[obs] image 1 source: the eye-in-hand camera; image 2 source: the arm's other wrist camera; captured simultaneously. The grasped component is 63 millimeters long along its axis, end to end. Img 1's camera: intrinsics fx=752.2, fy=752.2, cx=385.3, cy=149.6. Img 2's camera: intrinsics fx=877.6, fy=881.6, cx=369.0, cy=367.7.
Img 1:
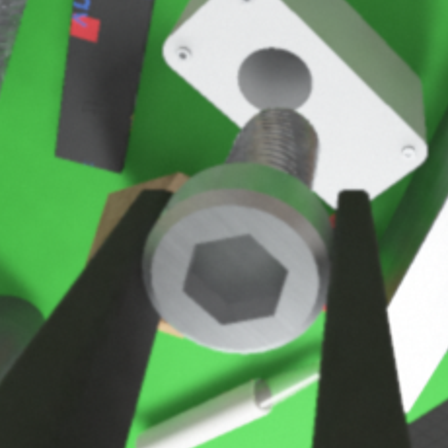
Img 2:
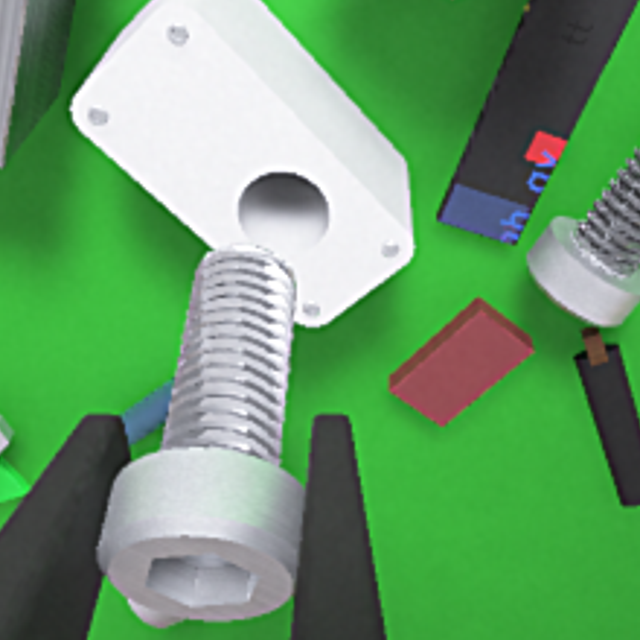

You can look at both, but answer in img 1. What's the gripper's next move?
Tilt the grasped component's rear end 2 degrees right and 12 degrees to the far side, pivoting on its tip. Shift the grasped component 4.9 mm left. Then push it straight in.

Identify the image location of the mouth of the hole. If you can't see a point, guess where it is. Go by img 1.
(275, 81)

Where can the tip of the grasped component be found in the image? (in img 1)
(280, 144)

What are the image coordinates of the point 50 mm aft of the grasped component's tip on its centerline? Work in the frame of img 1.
(248, 241)

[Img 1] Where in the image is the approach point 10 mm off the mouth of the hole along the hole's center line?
(270, 99)

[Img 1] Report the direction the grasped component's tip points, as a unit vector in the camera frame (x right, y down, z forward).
[-0.02, -0.36, 0.93]

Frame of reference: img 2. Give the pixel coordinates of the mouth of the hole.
(283, 214)

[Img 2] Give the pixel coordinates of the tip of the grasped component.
(247, 279)

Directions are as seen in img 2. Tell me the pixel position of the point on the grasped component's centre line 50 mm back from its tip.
(213, 502)

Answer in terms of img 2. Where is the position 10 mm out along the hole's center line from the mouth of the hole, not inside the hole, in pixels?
(280, 236)

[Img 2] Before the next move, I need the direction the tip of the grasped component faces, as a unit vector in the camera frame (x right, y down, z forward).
[0.02, -0.76, 0.65]

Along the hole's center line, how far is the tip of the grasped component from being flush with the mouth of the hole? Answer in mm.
29.3 mm

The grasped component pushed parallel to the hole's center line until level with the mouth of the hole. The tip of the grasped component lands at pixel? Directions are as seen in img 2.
(261, 208)

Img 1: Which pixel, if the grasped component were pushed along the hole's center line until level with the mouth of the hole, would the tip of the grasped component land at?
(292, 86)
